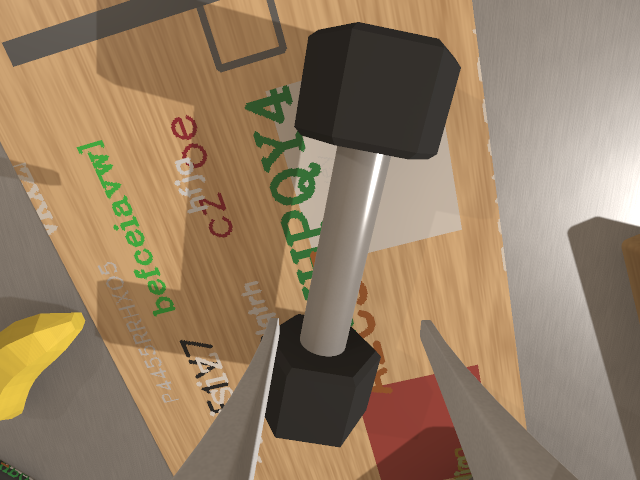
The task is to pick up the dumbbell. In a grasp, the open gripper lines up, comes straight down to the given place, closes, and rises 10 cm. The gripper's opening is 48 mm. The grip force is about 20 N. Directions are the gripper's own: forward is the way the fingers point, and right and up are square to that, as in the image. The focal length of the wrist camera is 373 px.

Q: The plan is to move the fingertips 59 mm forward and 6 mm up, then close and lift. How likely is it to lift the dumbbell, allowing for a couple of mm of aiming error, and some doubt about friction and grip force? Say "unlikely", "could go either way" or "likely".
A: could go either way

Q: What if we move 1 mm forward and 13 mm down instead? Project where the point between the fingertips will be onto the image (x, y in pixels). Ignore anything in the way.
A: [348, 355]

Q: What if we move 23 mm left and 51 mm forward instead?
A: [294, 268]

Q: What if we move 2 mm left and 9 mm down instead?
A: [343, 350]

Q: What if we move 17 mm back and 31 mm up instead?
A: [358, 259]

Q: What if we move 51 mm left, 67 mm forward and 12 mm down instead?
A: [242, 277]

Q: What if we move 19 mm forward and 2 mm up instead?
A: [346, 297]
